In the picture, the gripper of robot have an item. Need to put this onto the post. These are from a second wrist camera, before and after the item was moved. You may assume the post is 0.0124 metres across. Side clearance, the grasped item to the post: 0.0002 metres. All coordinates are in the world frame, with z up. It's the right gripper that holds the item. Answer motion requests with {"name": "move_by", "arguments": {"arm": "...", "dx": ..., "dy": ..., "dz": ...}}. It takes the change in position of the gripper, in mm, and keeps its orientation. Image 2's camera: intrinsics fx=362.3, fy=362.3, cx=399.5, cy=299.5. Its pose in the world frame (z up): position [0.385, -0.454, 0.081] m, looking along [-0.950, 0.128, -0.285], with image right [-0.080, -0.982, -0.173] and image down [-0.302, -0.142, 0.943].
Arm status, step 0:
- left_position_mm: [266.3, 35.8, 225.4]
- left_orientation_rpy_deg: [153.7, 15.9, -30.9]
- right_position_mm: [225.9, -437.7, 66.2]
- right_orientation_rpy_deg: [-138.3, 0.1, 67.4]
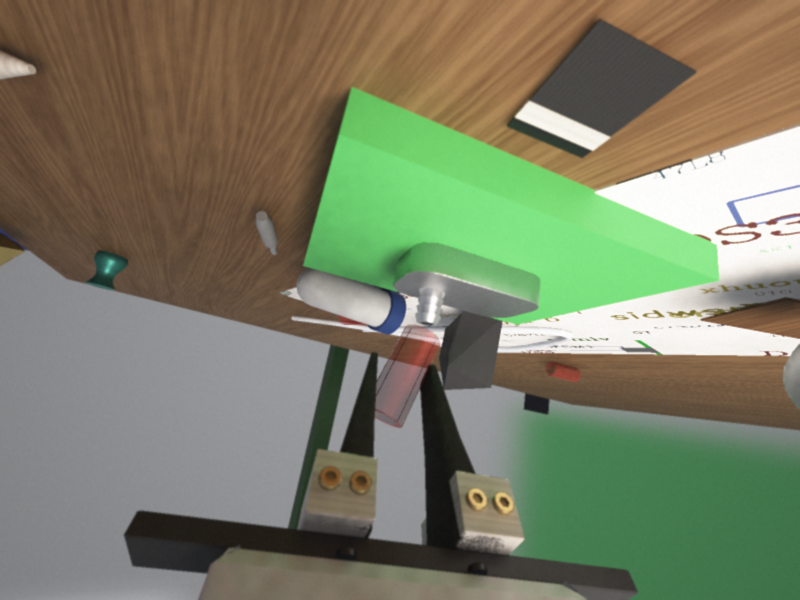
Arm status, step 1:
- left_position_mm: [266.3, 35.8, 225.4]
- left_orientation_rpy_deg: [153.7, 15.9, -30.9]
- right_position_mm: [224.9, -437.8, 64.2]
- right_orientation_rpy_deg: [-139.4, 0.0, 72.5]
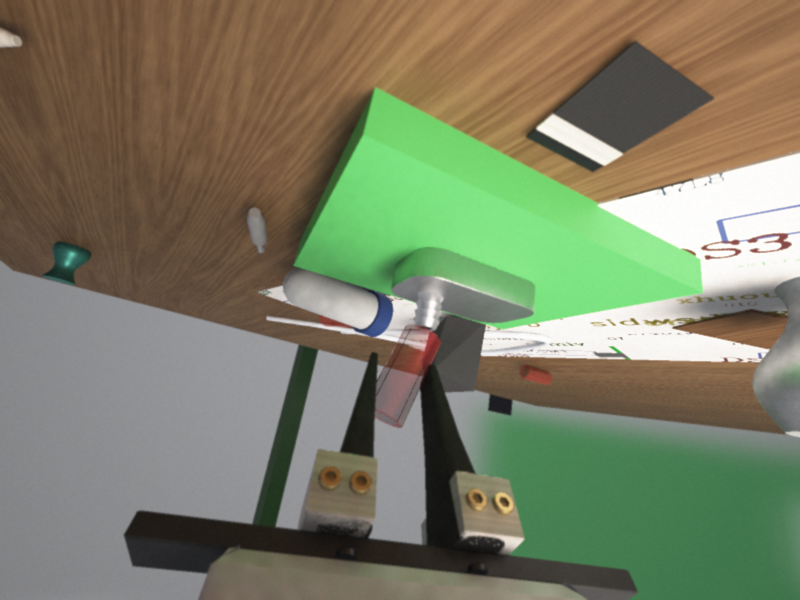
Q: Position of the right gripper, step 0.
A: [225.9, -437.7, 66.2]

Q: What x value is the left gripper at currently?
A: 266.3 mm

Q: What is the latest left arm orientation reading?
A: [153.7, 15.9, -30.9]
